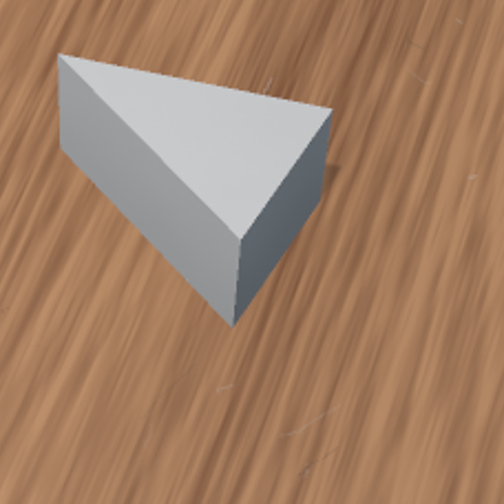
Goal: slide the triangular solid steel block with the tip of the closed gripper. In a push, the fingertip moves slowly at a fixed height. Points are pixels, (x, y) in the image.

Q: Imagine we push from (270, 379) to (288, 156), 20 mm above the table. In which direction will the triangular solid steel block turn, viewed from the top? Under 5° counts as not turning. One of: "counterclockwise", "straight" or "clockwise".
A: counterclockwise
